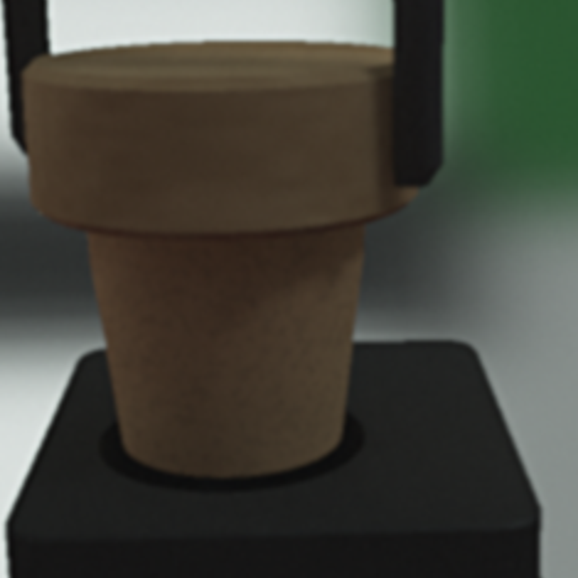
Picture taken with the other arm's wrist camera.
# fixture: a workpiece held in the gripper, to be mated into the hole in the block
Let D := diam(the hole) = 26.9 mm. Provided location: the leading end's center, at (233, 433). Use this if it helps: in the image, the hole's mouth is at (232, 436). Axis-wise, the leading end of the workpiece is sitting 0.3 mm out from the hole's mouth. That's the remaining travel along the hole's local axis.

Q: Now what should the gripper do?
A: It's lined up and straight, so push it straight in.
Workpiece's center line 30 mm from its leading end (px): (224, 139)
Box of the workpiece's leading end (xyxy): [123, 397, 340, 476]
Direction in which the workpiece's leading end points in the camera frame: [0.01, 0.98, 0.20]
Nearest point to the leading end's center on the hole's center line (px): (232, 434)
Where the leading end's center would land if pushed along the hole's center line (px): (233, 436)
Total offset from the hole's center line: 0.1 mm
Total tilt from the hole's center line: 1°
